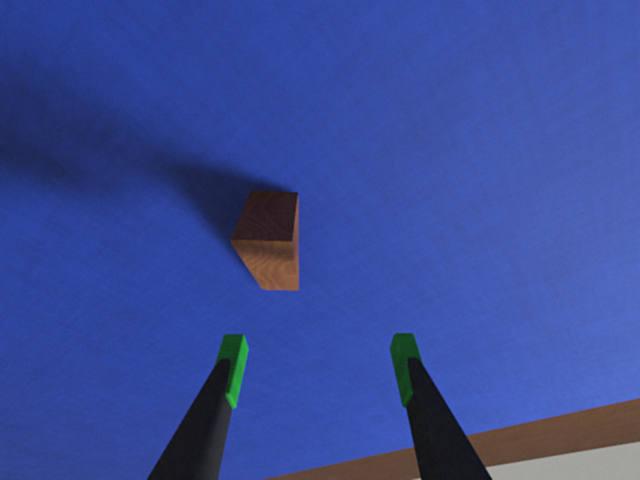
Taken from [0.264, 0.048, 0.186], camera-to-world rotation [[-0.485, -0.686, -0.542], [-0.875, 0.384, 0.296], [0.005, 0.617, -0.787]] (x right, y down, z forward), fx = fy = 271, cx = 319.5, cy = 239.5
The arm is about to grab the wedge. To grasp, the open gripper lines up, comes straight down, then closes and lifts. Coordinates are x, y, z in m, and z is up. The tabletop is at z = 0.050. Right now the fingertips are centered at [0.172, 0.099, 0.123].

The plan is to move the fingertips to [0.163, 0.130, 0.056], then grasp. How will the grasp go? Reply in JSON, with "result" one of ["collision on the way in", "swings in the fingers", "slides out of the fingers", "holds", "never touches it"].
{"result": "holds"}
